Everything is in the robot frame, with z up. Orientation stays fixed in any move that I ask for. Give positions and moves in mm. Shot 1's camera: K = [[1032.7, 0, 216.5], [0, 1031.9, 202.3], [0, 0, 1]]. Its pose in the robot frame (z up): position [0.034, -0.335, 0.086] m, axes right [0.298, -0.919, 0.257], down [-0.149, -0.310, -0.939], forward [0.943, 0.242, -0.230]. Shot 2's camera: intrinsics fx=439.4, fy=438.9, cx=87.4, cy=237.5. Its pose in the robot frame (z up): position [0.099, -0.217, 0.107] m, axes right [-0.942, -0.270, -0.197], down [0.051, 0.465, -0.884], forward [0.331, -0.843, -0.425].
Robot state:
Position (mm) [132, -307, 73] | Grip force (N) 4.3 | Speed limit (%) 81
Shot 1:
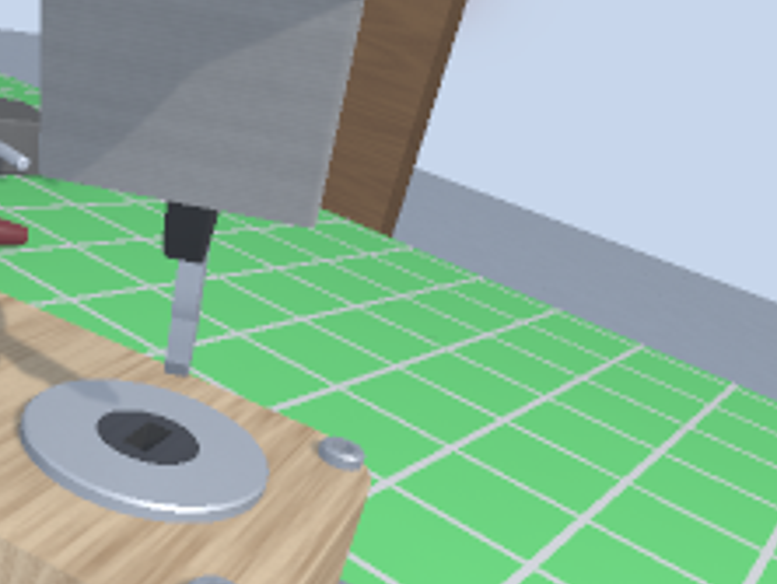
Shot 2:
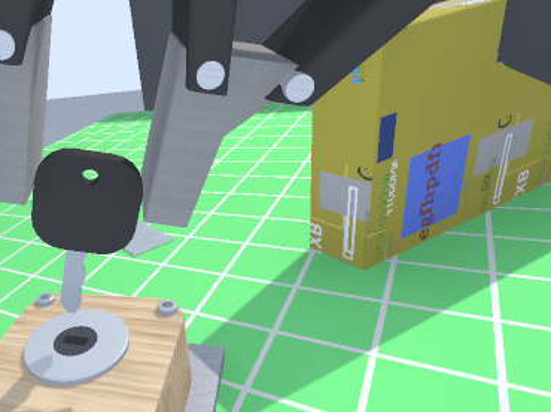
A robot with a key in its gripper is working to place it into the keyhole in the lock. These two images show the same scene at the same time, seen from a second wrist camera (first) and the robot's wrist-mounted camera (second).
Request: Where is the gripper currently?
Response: [132, -307, 73]

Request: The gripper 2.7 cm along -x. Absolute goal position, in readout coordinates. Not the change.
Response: [105, -307, 73]

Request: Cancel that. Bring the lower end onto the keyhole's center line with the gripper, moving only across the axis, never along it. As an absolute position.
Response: [133, -306, 73]
